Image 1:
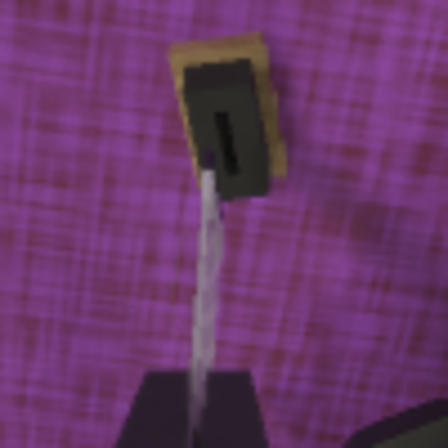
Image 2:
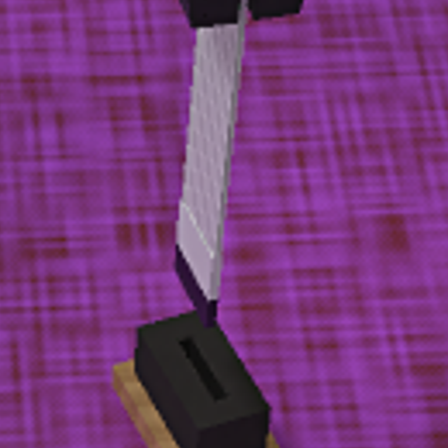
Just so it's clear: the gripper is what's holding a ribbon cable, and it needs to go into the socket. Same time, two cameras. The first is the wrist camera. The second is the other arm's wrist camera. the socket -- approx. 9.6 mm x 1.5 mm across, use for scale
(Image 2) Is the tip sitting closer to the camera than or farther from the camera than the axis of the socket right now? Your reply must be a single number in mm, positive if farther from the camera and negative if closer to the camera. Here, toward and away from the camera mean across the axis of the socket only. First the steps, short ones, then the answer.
Image 2: tip at (194, 297), socket at (203, 367)
Image 1: tip at (213, 182), socket at (227, 145)
Let g be the gap along the axis, d the offset away from image 2's camera, and s the offset to the right in image 2
s ≈ -1.6 mm
In image 2 it looks 7.1 mm out along the axis: 0.71 g + 0.7 d = 7.1
In image 1 it looks 4.5 mm out along the axis: 0.53 g - 0.82 d + 0.22 s = 4.5
Solving: g = 9.7 mm, d = 0.3 mm
Final answer: 0.3
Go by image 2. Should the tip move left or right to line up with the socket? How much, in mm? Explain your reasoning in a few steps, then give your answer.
Tip at (194, 297), socket at (203, 367)
Gap along the axis ≈ 9.7 mm
Pushed straight in, it lands at (188, 363)
Its miss has a component of 14.6 px left
Scale that way ≈ 9.23 px/mm
Offset = 14.6 / 9.23 = 1.6 mm
Final answer: Right, 1.6 mm
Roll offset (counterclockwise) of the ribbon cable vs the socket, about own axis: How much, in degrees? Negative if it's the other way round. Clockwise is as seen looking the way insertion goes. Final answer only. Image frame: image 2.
-3
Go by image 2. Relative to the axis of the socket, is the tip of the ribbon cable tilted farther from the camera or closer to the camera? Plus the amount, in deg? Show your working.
If it were straight, the ribbon cable would be seen about 47° from end-on
It's seen about 46° from end-on
Its tail end leans 47 - 46 = 1° closer to the camera, so its tip points farther from the camera
Final answer: Farther, 1°
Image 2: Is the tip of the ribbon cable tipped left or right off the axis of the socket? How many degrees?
0°
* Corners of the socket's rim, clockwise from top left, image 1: (215, 114), (227, 112), (240, 176), (228, 178)
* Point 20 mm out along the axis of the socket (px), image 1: (222, 237)
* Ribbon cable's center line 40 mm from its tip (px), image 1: (200, 407)
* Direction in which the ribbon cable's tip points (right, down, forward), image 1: [0.00, -0.61, 0.79]
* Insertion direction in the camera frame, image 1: [0.00, -0.60, 0.80]
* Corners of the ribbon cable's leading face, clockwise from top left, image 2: (174, 269), (184, 267), (215, 326), (205, 329)
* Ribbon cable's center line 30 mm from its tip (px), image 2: (216, 68)
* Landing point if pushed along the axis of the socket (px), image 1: (216, 140)
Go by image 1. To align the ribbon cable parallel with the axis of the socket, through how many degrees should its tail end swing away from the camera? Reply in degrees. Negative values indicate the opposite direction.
-1
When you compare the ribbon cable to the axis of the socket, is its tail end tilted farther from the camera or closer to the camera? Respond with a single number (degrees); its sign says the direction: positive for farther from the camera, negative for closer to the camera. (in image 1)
1
